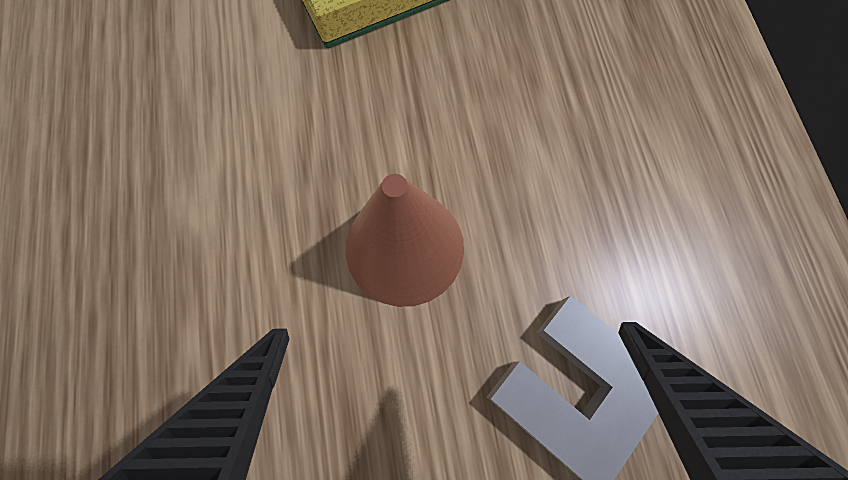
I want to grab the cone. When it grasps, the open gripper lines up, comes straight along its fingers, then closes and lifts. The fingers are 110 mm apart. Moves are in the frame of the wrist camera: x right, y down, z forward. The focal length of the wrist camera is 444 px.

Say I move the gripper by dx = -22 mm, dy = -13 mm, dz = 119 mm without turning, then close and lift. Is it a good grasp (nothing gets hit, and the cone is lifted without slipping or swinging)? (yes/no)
no

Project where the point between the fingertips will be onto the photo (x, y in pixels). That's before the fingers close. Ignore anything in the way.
[403, 268]
